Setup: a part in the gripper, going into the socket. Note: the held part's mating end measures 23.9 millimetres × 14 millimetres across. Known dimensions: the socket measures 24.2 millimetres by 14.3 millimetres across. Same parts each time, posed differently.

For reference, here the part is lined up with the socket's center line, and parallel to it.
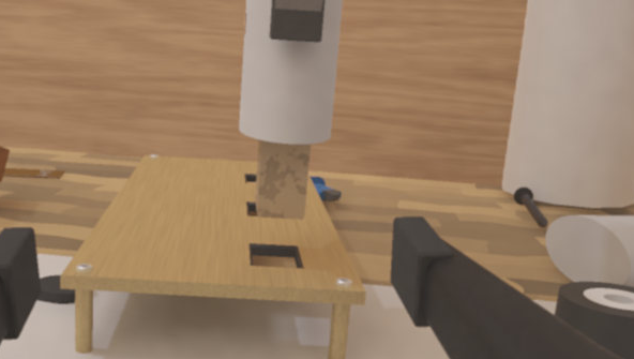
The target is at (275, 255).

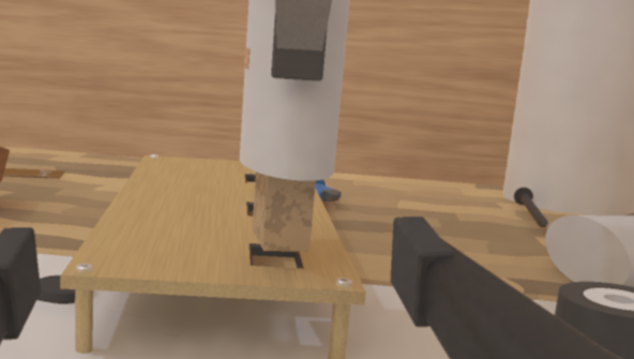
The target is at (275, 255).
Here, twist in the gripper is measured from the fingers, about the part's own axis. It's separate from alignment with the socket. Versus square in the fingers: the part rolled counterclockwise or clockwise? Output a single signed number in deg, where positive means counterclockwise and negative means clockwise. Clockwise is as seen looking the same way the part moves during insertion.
6.4

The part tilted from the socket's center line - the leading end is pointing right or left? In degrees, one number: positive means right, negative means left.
0.0

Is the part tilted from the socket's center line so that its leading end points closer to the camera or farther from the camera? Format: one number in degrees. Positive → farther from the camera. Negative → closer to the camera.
0.0
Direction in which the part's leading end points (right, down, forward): [-0.06, 0.96, 0.27]
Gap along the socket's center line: 5.1 mm

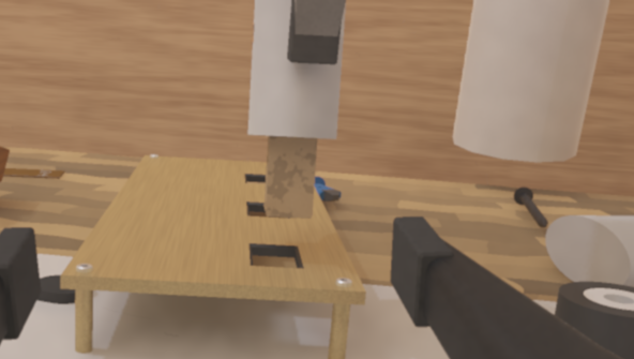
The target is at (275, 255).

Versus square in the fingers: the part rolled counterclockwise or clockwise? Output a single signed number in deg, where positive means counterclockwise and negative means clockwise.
-7.1

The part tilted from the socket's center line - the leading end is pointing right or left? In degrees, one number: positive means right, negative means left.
0.8

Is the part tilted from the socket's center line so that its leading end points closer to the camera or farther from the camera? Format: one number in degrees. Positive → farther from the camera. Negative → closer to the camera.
-7.4
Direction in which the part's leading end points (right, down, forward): [-0.05, 0.99, 0.15]
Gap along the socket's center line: 12.2 mm

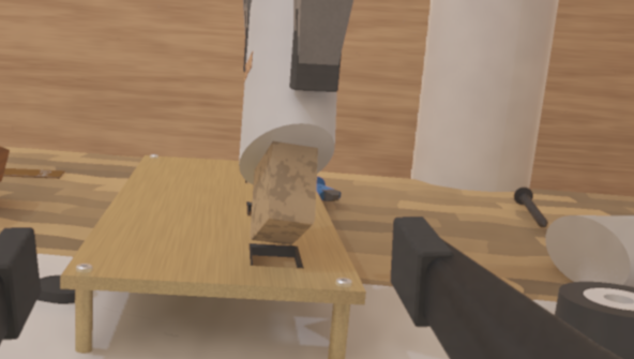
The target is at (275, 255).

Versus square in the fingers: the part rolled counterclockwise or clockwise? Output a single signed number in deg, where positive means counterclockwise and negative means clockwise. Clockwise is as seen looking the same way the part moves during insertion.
-2.1

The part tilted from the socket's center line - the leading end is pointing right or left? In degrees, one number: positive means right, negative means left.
0.9

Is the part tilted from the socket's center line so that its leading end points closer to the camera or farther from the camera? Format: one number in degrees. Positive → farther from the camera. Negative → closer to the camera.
-31.9
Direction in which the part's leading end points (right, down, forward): [-0.07, 0.96, -0.28]
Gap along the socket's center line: 8.6 mm

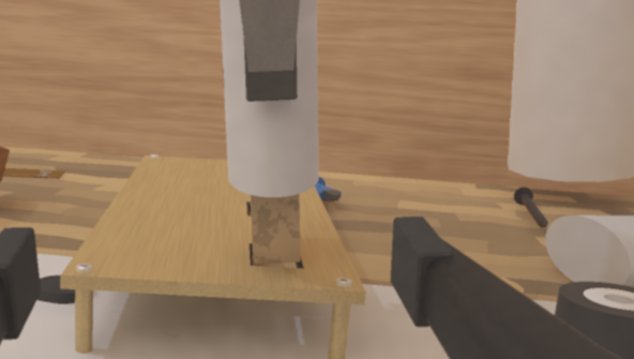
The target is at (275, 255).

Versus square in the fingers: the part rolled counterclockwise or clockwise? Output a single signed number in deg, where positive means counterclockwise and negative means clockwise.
0.0

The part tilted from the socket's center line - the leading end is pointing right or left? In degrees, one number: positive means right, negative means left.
5.6

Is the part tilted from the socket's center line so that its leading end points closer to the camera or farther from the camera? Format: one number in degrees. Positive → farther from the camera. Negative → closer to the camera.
2.7
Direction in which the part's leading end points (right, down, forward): [0.04, 0.95, 0.31]
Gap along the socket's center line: 1.3 mm

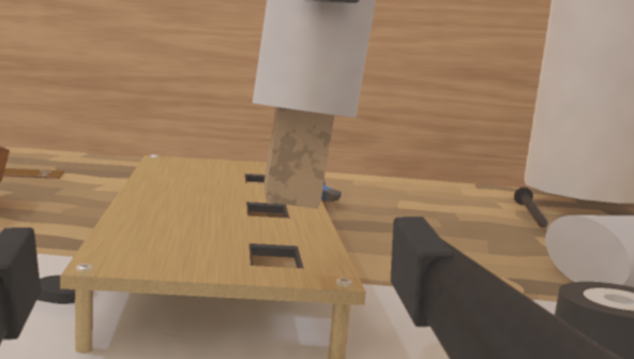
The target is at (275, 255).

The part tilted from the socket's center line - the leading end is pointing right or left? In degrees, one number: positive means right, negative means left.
-4.4

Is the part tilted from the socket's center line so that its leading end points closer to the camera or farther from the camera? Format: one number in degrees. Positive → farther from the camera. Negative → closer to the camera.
-5.0
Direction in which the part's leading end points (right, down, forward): [-0.14, 0.97, 0.19]
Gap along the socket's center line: 24.0 mm
